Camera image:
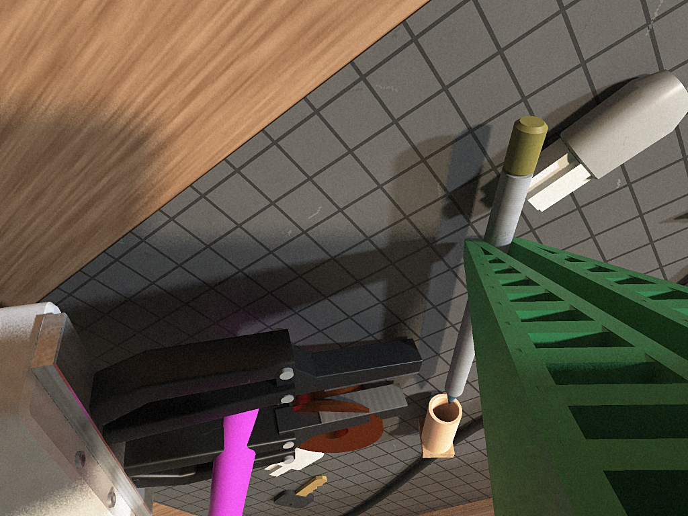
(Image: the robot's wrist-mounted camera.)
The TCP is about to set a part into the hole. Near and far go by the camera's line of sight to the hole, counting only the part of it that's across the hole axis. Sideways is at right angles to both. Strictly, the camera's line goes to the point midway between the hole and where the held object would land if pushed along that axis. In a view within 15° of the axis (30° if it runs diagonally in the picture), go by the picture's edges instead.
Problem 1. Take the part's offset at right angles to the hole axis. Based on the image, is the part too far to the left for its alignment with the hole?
No
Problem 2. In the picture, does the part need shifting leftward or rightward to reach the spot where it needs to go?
It needs shifting leftward.
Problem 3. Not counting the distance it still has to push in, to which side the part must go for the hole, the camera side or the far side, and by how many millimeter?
To the far side, 1.3 mm.
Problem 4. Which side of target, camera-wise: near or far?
Near.
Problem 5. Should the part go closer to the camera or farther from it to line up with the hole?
Farther
